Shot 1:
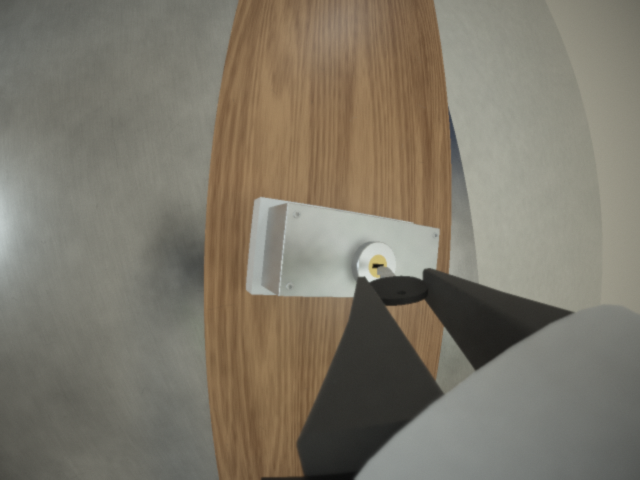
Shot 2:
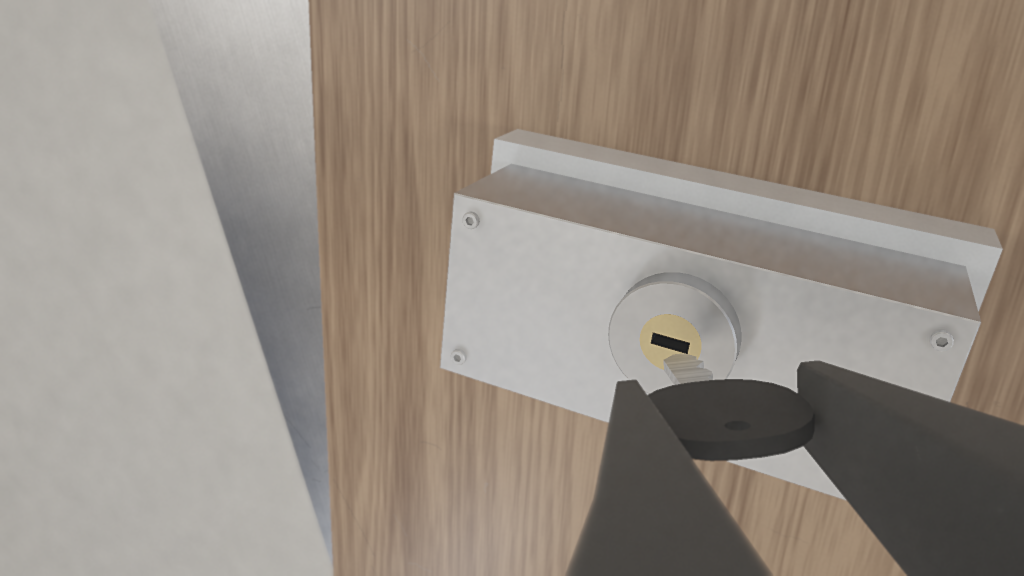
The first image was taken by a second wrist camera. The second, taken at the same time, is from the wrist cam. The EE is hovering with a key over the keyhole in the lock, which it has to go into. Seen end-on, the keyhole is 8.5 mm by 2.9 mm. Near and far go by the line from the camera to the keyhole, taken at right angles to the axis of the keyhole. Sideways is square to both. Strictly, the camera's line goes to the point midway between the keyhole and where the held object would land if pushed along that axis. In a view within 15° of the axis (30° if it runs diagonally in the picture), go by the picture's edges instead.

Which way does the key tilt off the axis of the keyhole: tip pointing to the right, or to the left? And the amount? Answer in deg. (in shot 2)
19° left

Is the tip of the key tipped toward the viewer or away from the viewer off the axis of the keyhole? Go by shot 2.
away

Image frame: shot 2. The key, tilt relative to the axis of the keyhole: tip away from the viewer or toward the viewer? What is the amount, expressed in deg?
19° away

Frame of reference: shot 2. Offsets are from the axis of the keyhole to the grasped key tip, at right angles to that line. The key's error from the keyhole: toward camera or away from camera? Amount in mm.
Toward camera, 1.7 mm.

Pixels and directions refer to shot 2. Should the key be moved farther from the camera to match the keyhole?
Yes

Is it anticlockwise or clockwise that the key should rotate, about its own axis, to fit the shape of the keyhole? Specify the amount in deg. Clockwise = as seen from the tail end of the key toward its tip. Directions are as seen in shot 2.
14° clockwise

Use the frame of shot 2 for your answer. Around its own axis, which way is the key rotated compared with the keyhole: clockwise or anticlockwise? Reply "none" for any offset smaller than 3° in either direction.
anticlockwise
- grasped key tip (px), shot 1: (380, 268)
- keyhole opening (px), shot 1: (378, 266)
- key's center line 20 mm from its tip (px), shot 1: (389, 280)
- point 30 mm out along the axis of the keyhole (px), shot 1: (413, 271)
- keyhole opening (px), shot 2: (670, 343)
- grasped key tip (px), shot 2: (679, 358)
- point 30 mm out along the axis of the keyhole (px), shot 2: (633, 406)
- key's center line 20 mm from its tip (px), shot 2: (703, 390)
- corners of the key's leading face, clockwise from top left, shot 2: (673, 354), (684, 353), (684, 363), (673, 364)
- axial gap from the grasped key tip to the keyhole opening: 7.6 mm
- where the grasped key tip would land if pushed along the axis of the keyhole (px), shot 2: (686, 344)
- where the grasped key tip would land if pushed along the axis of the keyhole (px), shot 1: (372, 267)

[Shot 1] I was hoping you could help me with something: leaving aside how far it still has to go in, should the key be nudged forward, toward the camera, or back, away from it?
back

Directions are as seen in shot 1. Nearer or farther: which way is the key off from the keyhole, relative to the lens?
Nearer
